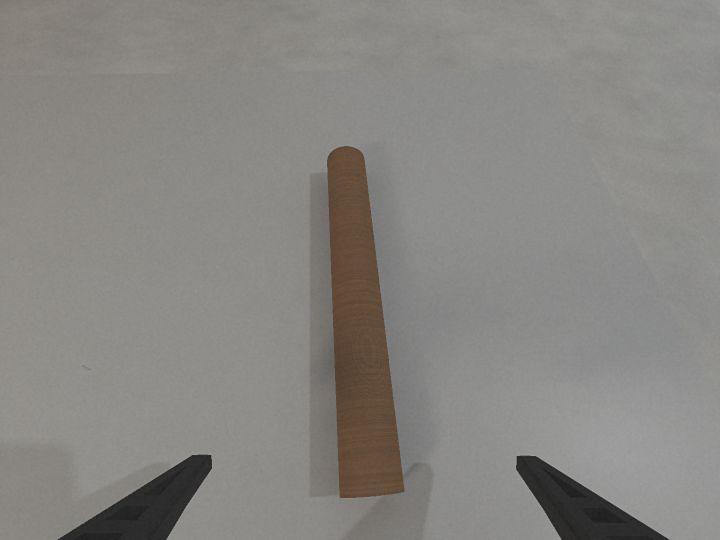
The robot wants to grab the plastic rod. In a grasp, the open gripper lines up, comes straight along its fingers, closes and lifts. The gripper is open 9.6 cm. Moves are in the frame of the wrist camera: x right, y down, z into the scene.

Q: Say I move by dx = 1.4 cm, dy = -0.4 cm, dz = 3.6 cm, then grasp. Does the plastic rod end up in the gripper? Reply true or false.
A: true

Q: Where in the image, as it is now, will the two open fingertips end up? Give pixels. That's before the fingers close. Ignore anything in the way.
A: (283, 403) and (510, 403)

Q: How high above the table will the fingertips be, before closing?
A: 0.7 cm
